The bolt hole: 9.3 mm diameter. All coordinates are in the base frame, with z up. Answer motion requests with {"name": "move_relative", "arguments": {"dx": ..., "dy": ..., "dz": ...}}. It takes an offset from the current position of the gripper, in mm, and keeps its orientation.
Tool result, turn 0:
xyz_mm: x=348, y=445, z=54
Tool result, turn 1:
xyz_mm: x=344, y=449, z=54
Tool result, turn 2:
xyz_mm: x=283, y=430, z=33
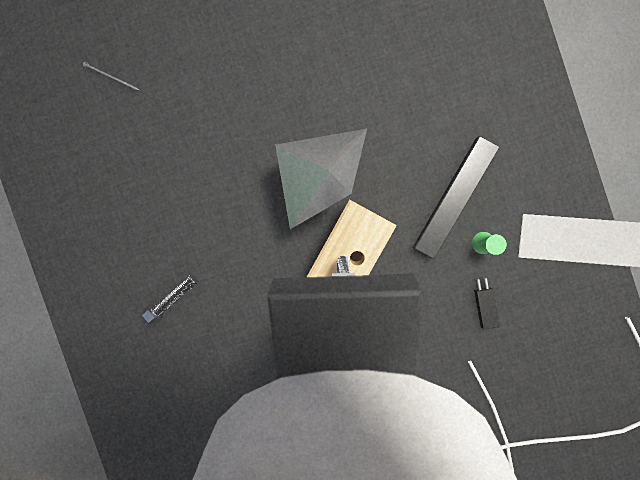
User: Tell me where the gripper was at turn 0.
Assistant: x=348, y=445, z=54
